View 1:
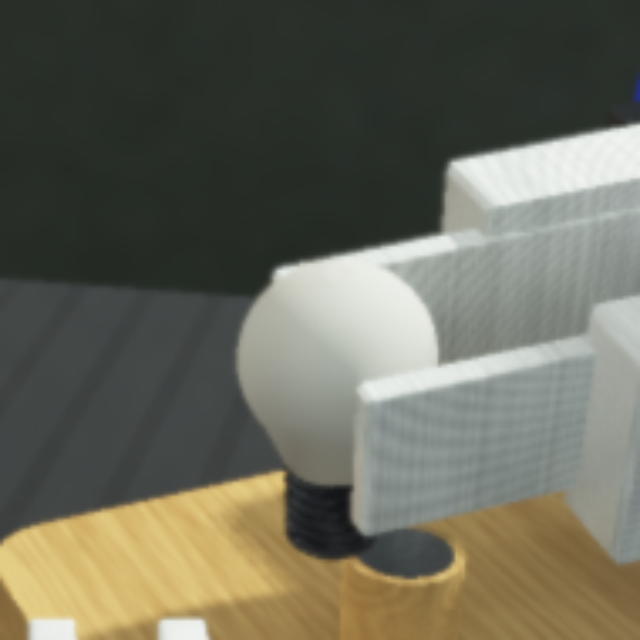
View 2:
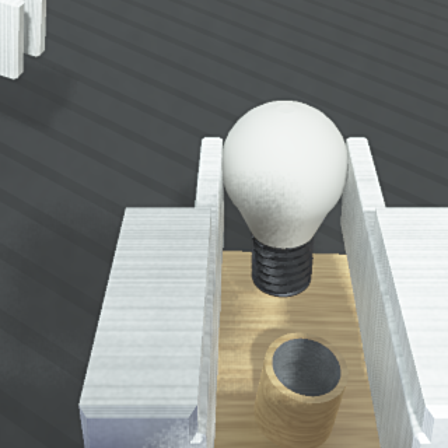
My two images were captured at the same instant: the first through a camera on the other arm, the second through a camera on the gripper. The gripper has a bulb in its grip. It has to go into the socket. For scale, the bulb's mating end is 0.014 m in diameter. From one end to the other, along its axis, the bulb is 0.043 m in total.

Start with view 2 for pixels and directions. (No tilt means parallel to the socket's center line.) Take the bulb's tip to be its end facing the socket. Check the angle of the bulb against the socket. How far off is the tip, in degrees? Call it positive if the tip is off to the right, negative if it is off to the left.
+8.7°
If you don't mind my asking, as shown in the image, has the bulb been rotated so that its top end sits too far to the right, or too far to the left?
Its top end sits 8.7° too far to the left.
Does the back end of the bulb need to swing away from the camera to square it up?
No
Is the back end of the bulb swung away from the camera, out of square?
Yes
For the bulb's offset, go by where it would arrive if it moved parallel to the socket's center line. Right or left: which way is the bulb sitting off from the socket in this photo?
left
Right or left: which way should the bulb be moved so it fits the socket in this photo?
right
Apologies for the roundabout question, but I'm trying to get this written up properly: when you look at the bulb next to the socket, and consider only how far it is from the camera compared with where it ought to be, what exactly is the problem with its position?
It's too far from the camera
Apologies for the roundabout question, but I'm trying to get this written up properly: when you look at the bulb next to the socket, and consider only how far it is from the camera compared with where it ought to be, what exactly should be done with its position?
Move it closer to the camera
